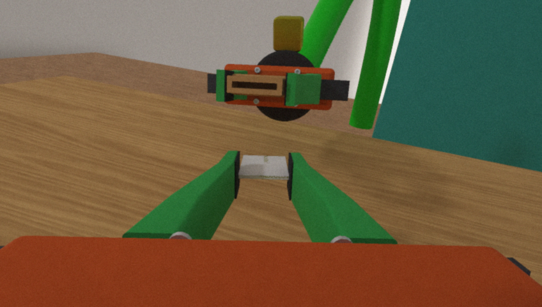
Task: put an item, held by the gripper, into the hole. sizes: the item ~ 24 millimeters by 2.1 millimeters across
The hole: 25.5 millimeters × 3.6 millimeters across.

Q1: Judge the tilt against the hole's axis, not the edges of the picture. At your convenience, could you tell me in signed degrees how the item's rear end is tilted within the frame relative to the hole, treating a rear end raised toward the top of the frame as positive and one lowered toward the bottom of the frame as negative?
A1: -3.3°
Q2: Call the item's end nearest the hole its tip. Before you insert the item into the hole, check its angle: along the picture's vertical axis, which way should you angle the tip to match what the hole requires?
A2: Down
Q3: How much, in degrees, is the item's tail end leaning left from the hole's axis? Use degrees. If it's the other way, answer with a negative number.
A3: -8.8
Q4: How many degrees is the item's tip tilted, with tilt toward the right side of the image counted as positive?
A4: -8.8°
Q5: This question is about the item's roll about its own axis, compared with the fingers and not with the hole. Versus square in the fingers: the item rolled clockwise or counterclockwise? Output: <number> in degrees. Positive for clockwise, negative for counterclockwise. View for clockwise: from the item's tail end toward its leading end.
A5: 0.0
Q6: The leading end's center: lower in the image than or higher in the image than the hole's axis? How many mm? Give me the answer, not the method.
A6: lower, 40.4 mm
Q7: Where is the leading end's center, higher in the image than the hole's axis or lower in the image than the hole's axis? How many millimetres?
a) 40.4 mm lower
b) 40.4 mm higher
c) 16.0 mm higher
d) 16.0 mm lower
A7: a
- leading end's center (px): (264, 157)
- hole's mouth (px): (254, 85)
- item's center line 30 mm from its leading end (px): (263, 175)
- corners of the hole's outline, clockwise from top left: (231, 81), (277, 83), (276, 90), (231, 87)
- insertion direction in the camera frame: [0.14, -0.22, 0.96]
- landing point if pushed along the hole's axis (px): (264, 156)
